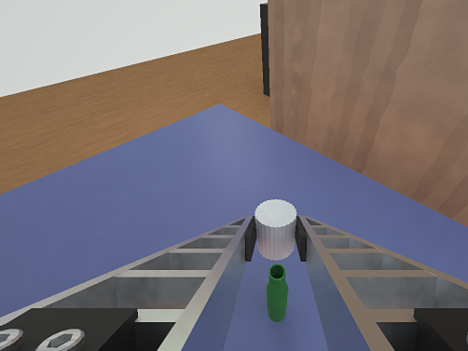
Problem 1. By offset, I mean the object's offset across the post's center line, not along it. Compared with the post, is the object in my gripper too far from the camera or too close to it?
It's too close to the camera.

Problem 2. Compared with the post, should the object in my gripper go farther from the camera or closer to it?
It should go farther from the camera.

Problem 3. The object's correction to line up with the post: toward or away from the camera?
Away

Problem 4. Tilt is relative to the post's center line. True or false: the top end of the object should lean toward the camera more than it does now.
True

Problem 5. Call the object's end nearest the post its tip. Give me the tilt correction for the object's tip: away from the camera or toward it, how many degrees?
Away from the camera, 10°

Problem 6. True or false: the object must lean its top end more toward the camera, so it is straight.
True
